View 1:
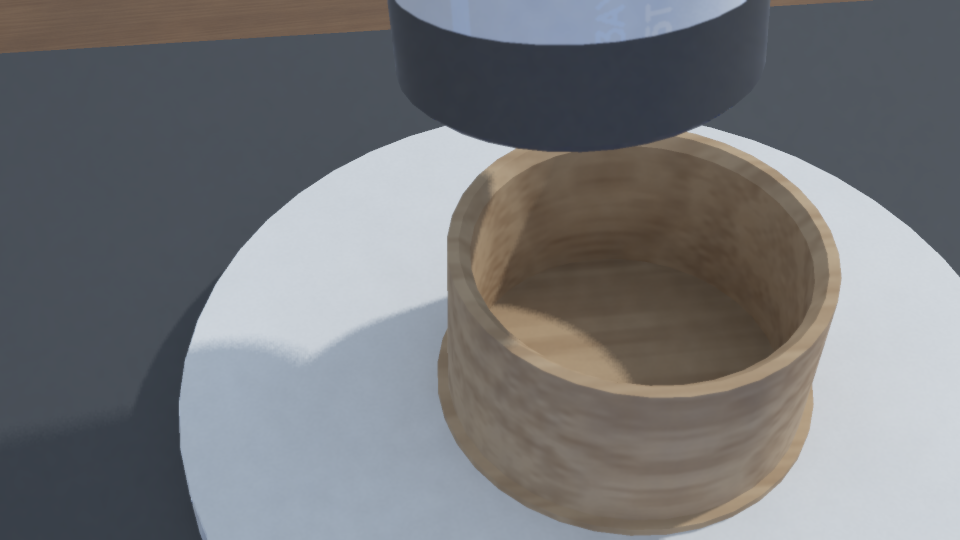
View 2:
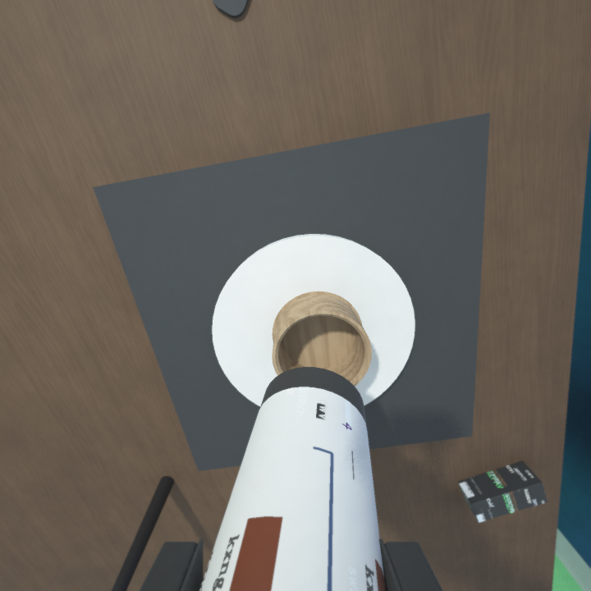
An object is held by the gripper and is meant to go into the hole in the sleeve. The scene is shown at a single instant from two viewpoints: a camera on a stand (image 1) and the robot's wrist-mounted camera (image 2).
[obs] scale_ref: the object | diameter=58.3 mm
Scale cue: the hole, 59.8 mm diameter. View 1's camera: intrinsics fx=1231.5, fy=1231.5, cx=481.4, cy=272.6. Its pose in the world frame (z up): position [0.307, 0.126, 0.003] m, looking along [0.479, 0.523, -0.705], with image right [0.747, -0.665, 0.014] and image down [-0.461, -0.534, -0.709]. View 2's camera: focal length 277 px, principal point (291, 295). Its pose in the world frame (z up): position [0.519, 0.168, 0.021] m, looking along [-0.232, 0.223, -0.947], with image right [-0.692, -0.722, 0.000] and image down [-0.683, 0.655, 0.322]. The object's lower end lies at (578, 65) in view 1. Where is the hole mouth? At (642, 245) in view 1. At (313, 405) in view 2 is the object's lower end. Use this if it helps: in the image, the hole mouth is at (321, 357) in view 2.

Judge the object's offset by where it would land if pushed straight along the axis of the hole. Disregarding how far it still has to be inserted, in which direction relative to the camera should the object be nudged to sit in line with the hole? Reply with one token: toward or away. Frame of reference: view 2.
toward
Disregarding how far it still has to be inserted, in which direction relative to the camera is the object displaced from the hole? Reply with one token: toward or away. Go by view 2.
away
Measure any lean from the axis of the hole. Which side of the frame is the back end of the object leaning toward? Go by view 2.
Left
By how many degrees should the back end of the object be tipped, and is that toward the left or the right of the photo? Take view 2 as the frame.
9°, toward the right.
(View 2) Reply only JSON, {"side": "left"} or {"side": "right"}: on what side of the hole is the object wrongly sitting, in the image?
{"side": "left"}
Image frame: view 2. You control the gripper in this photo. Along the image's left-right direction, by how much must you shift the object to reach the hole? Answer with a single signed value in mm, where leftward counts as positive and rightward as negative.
-10.0 mm
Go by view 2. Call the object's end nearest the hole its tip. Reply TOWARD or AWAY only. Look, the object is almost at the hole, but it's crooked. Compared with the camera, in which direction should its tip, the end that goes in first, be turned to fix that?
AWAY
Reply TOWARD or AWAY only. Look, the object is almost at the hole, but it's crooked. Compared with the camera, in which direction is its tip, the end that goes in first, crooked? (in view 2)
TOWARD
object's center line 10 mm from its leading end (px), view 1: (577, 7)
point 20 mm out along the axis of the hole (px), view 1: (655, 156)
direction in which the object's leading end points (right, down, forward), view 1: [0.07, 0.81, 0.59]
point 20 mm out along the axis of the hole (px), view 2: (325, 374)
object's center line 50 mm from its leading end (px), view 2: (303, 494)
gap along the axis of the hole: 3.15 cm
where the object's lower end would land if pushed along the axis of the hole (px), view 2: (309, 373)
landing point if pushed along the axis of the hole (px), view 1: (566, 212)
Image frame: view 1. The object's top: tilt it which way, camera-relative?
Toward the camera.
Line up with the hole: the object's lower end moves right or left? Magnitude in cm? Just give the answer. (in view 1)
right, 1.39 cm
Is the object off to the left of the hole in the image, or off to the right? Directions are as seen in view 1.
It's off to the left.
